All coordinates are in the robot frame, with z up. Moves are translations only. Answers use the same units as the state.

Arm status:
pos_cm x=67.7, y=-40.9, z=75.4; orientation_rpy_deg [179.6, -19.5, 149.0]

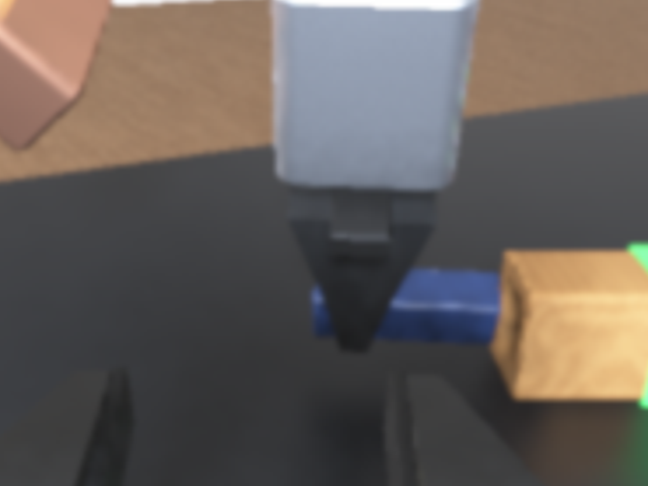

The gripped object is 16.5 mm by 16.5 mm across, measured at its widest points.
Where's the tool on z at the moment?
75.4
